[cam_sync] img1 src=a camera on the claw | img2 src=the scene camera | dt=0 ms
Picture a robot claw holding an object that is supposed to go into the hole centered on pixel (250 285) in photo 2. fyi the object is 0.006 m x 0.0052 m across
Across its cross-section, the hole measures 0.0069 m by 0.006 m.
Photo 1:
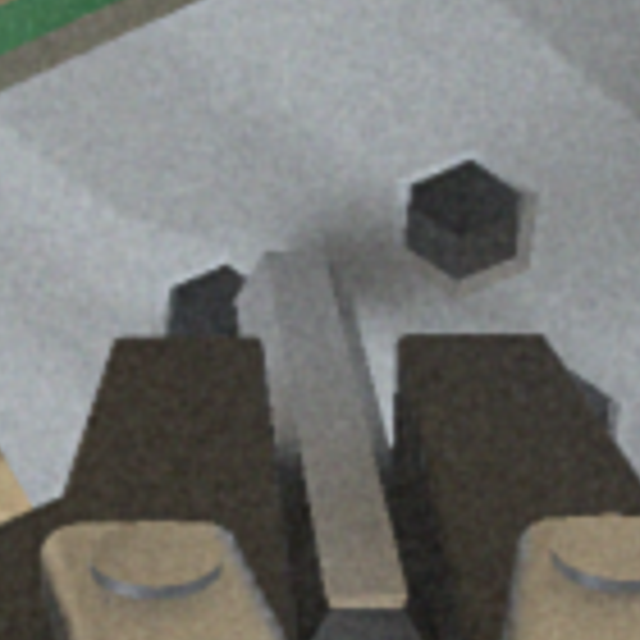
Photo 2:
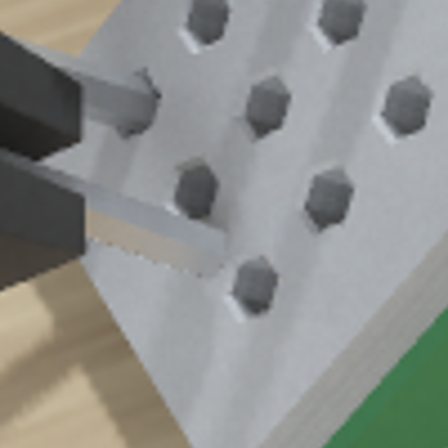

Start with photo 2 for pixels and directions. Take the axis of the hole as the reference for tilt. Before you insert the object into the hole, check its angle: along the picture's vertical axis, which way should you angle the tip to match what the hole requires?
Up
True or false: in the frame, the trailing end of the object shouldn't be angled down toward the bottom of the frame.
False
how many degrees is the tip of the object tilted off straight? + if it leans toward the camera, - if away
+7°
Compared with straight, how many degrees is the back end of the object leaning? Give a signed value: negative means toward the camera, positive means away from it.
+7°
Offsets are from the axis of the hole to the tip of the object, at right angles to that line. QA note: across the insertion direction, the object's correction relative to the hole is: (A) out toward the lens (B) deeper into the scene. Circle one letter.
A
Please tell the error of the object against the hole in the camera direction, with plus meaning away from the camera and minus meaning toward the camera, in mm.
+4.3 mm
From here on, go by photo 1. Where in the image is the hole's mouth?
[220, 327]
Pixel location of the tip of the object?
[293, 296]
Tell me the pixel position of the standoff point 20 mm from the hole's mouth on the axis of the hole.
[181, 494]
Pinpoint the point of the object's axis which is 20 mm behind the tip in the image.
[321, 437]
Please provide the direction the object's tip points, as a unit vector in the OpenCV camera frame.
[-0.04, -0.39, 0.92]
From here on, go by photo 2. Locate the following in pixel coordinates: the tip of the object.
[212, 255]
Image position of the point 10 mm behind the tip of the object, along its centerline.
[138, 228]
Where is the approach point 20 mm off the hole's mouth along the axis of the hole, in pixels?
[110, 251]
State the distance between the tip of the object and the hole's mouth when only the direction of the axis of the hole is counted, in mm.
2.0
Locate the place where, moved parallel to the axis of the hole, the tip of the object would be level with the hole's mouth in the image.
[225, 258]
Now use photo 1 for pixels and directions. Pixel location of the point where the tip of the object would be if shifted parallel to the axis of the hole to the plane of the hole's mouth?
[295, 282]
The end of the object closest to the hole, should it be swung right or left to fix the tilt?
It should be swung right.
